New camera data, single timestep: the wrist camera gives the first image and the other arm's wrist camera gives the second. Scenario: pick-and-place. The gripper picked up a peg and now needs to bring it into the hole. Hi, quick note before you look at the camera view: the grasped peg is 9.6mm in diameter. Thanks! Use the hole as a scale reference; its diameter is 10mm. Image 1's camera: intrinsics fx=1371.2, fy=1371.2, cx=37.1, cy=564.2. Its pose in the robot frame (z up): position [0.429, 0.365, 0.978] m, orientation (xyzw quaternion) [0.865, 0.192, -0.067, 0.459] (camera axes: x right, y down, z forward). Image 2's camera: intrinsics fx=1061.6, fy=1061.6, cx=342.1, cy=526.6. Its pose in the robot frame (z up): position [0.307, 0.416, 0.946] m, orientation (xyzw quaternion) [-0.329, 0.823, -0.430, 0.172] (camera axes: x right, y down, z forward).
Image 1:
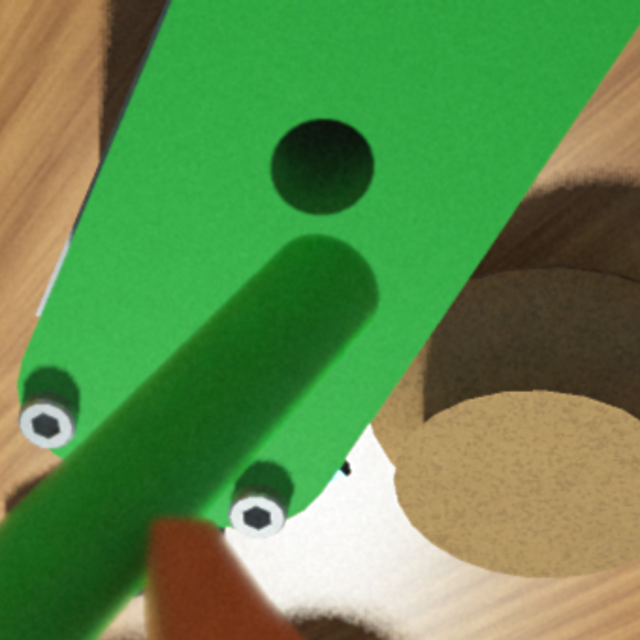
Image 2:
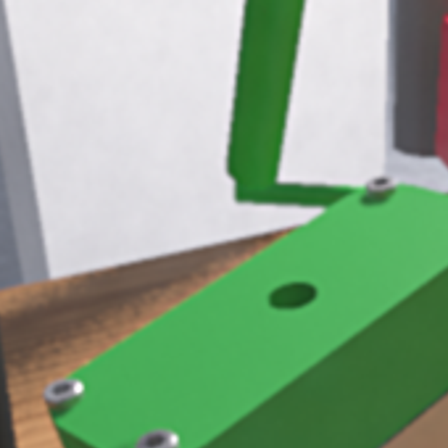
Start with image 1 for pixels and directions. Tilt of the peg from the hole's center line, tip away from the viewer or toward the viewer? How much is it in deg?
2° toward
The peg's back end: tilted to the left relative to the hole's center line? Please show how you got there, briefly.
Tip at (328, 283)
30 mm back along its center line: (144, 478)
If it were straight, that would be at (294, 509)
The difference has a component of 153.6 px to the left
At about 14.94 px/mm, that's 153.6 / 14.94 = 10.3 mm
Its back end leans asin(10.3 / 30) = 20° that way, so its tip points to the right
Final answer: yes
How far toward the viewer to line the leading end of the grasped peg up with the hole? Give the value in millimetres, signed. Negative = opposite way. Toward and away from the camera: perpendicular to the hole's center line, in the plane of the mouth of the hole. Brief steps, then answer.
Image 1: tip at (328, 283), hole at (321, 168)
Image 2: tip at (251, 176), hole at (292, 295)
Let g be the gap along the axis, d the offset away from image 1's camera, and s the offset to the right in image 1
s ≈ 2.2 mm
In image 1 it looks 8.9 mm out along the axis: 0.42 g + 0.91 d - 0.02 s = 8.9
In image 2 it looks 21.5 mm out along the axis: 0.86 g + 0.43 d + 0.27 s = 21.5
Solving: g = 25.2 mm, d = -1.8 mm
Final answer: -1.8
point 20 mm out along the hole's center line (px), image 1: (303, 269)
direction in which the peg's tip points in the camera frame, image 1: [0.55, -0.57, 0.61]
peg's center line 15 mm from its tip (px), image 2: (262, 96)
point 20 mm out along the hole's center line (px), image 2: (272, 199)
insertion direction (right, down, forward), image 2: [0.14, 0.72, 0.68]
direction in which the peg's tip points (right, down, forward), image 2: [-0.18, 0.63, 0.76]
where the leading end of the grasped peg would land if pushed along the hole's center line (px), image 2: (278, 299)
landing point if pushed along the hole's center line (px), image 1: (348, 152)
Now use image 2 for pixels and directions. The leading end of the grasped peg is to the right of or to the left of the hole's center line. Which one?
left
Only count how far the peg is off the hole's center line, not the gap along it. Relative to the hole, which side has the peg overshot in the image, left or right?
Left
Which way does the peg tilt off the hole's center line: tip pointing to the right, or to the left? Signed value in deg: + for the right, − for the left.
-18
